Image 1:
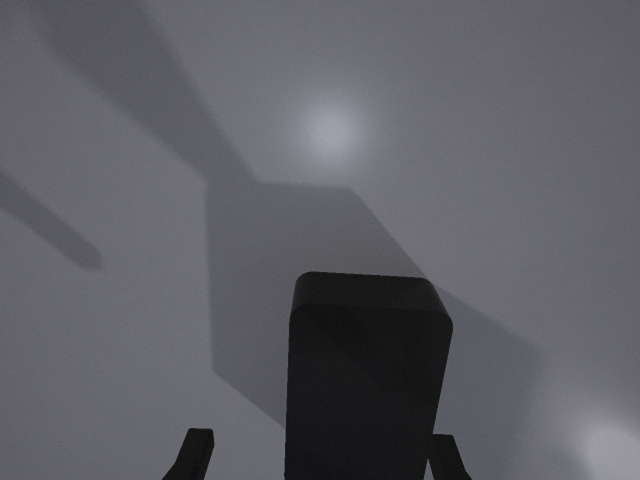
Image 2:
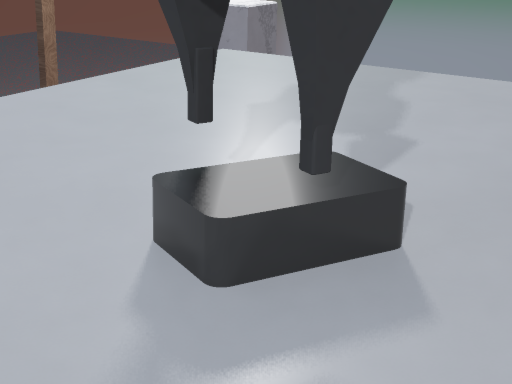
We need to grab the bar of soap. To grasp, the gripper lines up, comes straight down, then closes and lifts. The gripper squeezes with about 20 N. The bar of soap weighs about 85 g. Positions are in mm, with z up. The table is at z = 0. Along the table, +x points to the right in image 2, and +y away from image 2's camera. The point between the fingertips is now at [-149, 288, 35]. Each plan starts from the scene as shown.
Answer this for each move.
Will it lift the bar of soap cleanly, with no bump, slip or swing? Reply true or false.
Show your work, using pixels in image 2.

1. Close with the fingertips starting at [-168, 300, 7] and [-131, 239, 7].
Open fingertips: [202, 202] and [303, 265]
Their height above the table: 7 mm
Way in: clear.
The fingers overlap it by 17 mm from their tips.
Width at the pads: 53 mm
Once gripped, the pads press on it head-on.
Weight: about 85 g
Center of mass: [278, 211], 14 mm horizontally from the middle of where it's gripped
The pads can hold that.
Answer: true

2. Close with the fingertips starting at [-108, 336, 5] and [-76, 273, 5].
Open fingertips: [342, 183] and [447, 237]
Their height above the table: 5 mm
Way in: clear.
Between the pads: nothing. They close 8 mm to the side of it.
Answer: false
